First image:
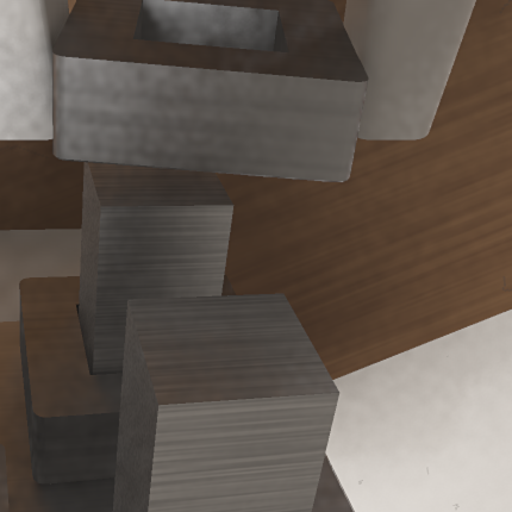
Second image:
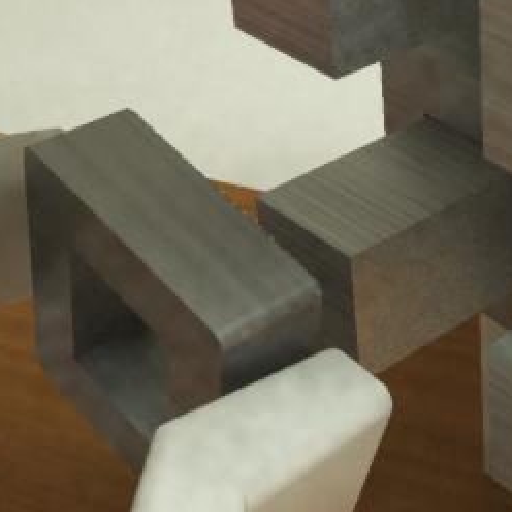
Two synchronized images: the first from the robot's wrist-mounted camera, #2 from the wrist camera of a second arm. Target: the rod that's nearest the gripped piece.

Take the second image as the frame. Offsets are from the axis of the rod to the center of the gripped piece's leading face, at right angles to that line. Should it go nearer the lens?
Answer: Yes
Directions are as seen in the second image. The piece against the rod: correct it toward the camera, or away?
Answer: toward the camera
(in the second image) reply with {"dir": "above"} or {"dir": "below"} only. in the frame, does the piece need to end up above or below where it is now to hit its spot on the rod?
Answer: {"dir": "below"}
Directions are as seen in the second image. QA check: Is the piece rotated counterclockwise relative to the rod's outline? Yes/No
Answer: No
